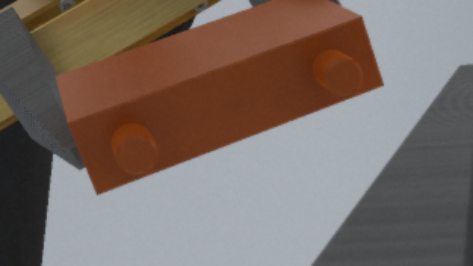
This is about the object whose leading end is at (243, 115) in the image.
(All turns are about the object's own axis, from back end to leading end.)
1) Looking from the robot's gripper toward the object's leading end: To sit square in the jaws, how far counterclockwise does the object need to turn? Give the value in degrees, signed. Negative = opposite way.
-11
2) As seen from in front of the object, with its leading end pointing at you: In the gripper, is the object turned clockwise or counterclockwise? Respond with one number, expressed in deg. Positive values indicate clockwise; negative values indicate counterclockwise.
11
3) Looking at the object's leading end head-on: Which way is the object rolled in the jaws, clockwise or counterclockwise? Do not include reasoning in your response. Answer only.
clockwise
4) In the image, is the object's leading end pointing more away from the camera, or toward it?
toward
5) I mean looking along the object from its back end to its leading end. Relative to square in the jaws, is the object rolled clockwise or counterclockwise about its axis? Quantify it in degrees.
11 degrees counterclockwise
